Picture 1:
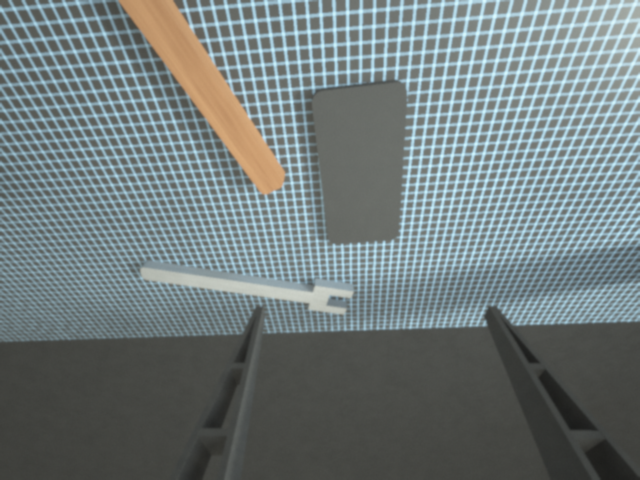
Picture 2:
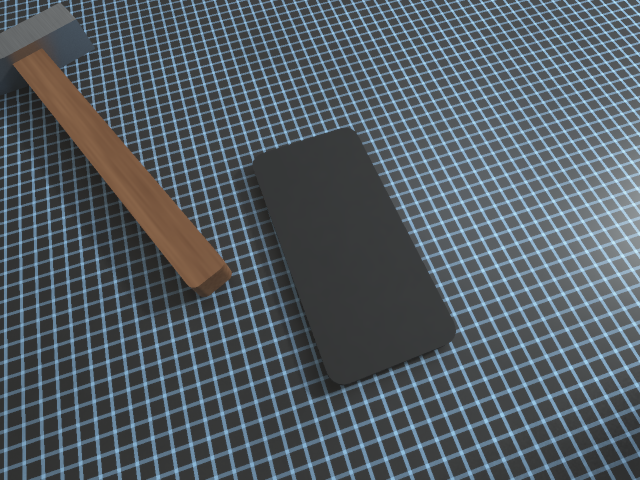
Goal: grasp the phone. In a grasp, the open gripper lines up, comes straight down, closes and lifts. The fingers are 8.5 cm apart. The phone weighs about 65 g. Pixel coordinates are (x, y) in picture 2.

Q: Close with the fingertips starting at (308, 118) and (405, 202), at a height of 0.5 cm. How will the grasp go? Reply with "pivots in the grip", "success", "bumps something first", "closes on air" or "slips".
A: slips
